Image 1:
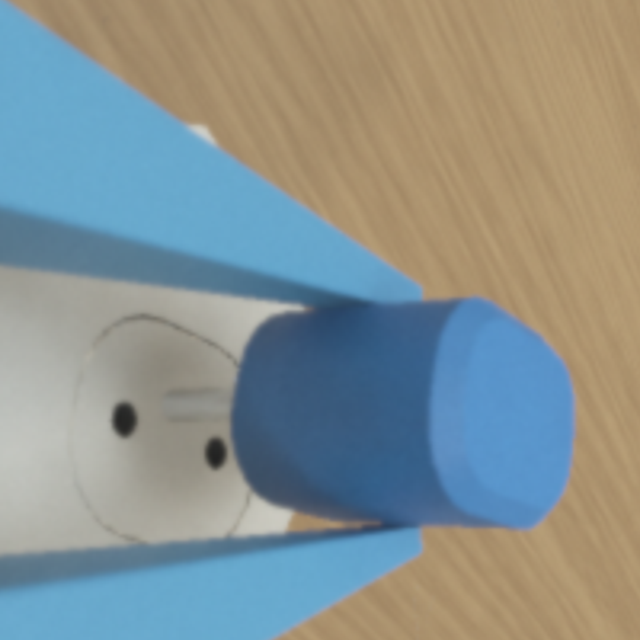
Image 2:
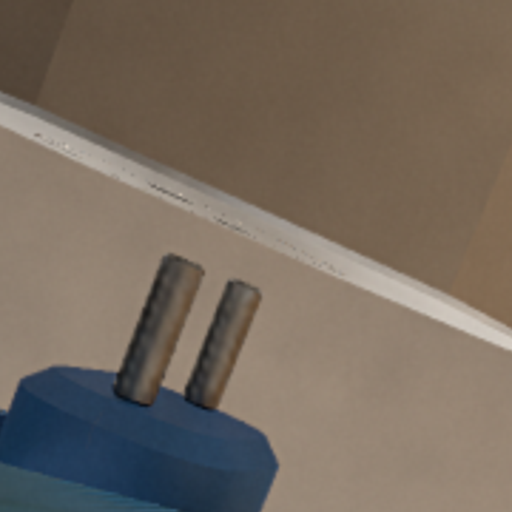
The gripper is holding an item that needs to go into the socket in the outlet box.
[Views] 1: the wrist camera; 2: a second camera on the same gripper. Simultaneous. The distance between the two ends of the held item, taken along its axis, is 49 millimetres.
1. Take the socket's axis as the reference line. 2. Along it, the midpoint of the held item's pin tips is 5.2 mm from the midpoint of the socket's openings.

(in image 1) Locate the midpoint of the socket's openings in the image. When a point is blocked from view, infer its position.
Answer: (172, 437)
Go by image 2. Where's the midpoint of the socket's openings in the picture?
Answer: (202, 211)
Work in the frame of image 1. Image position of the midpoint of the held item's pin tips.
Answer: (216, 422)
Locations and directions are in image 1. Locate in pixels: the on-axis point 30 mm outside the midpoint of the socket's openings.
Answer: (339, 435)
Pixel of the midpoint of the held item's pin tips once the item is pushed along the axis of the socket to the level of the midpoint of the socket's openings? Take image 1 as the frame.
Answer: (190, 422)
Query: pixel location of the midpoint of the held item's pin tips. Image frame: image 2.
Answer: (218, 272)
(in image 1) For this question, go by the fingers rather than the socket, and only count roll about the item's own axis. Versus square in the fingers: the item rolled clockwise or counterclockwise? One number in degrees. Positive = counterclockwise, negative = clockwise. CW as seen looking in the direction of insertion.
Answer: -11.9
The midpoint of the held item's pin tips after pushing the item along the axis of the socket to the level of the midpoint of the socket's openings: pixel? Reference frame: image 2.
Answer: (236, 226)
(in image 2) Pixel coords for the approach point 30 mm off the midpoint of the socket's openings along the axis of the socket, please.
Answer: (101, 470)
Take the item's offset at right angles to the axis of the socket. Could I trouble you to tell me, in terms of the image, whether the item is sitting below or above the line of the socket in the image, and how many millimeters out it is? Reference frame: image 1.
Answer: Above, 2.0 mm
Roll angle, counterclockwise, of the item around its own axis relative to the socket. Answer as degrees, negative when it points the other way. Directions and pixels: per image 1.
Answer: 1.7
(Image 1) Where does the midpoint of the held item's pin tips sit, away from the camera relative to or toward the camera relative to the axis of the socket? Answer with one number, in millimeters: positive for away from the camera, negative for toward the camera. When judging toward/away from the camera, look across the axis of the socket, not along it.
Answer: 3.9
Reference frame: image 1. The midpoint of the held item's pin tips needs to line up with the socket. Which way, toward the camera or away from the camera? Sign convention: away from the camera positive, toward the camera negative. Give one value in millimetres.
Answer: -3.9
